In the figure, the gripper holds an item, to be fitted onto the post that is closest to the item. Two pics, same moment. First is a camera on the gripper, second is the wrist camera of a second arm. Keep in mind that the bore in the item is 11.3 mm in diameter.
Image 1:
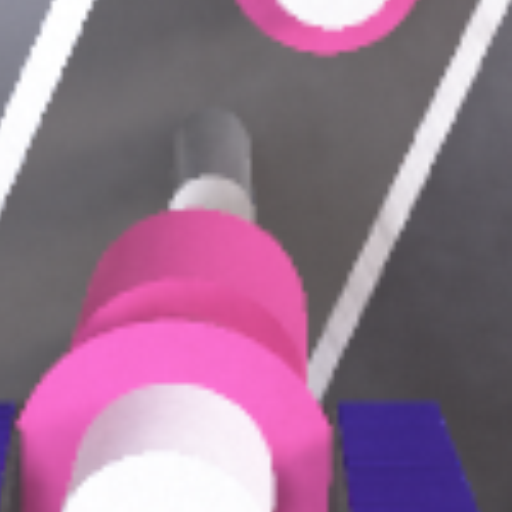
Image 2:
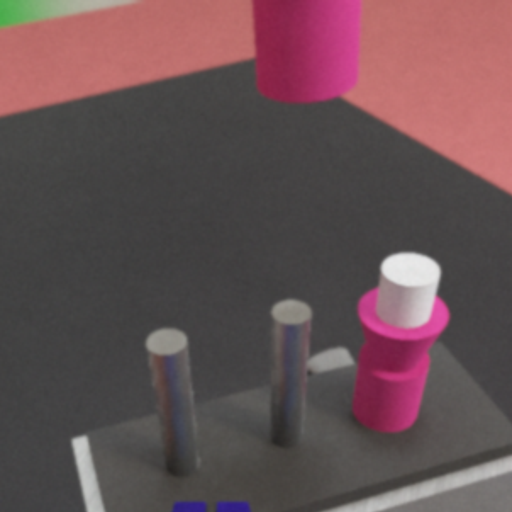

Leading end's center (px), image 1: (195, 313)
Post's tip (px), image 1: (211, 218)
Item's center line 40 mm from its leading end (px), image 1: (175, 465)
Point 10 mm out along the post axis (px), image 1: (211, 235)
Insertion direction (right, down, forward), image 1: [0.00, -0.17, 0.99]
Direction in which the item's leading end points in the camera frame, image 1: [0.04, -0.21, 0.98]
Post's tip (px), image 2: (291, 312)
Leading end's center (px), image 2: (307, 82)
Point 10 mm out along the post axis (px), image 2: (292, 282)
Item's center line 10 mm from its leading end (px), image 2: (306, 33)
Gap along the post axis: 61 mm
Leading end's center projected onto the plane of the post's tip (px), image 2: (296, 304)
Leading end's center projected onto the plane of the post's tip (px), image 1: (199, 189)
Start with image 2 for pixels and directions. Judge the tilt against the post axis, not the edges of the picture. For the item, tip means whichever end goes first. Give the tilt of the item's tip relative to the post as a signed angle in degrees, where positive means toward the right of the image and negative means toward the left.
+3°
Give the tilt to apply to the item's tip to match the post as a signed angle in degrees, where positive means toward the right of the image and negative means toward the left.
-3°
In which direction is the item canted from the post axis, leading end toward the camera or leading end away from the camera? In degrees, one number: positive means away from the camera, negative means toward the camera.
1
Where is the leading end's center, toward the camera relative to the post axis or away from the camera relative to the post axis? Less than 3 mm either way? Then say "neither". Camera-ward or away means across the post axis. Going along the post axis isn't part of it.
Away
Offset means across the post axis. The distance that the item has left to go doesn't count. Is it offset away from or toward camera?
Away
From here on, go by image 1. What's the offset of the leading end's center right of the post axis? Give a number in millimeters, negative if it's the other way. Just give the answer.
-2
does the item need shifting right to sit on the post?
yes
